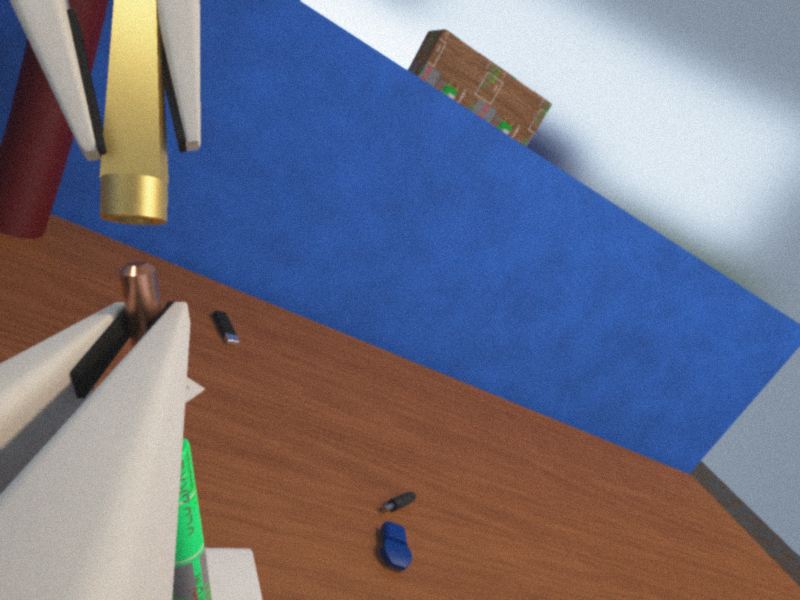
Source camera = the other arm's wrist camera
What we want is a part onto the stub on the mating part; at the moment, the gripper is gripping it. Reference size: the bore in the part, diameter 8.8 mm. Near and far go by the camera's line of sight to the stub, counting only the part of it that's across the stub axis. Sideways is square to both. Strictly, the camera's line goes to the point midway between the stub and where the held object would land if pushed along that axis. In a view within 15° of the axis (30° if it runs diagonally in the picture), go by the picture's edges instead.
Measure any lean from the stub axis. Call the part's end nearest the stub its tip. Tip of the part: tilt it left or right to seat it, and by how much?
Right by 9°
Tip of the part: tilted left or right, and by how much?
Left by 9°
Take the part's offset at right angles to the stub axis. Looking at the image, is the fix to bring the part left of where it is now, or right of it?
The fix is to bring it left.
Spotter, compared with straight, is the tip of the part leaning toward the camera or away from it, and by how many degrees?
Toward the camera, 21°
